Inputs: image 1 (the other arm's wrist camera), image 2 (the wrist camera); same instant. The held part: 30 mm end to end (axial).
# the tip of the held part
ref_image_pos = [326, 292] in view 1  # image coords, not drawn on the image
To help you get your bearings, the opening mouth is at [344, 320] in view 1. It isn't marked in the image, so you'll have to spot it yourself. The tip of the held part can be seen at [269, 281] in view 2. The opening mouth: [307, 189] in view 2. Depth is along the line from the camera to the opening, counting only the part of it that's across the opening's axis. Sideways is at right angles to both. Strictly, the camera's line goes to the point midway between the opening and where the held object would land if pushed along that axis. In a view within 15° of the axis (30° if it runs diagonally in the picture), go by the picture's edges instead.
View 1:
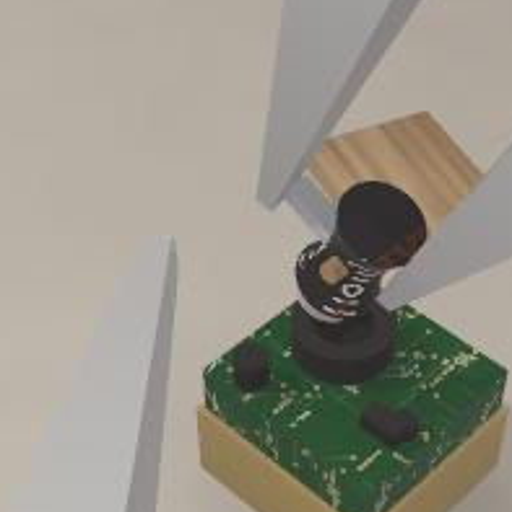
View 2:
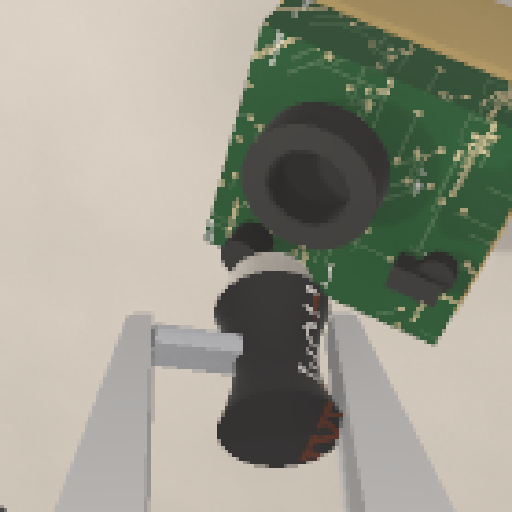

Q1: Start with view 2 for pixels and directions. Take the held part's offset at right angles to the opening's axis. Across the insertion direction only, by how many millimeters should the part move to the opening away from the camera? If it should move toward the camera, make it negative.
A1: -7.7 mm

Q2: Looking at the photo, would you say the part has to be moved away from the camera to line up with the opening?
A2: No

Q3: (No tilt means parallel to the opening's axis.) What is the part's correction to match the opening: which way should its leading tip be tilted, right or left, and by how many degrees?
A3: Right, 25 degrees

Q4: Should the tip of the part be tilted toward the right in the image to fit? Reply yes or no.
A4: yes
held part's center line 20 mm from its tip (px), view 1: [361, 249]
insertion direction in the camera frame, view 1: [-0.04, 0.69, 0.72]
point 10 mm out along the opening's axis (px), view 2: [285, 221]
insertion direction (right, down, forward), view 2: [0.42, -0.63, 0.65]
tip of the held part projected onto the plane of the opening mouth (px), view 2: [302, 230]
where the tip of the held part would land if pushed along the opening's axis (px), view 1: [324, 343]

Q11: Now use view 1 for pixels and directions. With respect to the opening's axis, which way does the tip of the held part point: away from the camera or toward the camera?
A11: away

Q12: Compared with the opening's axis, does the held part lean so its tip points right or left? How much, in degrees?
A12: 19° left

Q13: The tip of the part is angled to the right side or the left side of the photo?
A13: It is angled to the left side.
